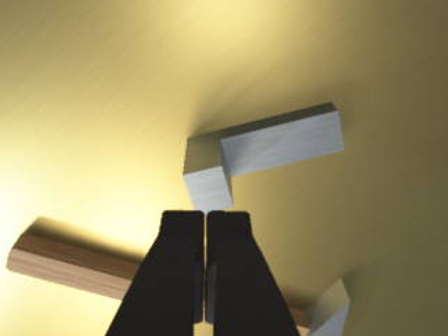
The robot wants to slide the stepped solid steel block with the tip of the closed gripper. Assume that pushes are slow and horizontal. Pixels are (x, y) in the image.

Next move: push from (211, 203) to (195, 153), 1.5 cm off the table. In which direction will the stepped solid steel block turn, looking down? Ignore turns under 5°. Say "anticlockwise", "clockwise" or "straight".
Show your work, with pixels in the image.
In the image, it goes mostly up.
The center of mass is at (246, 154).
The push's line passes left of the center of mass.
Pushing up, left of the center of mass, turns it clockwise.
Answer: clockwise
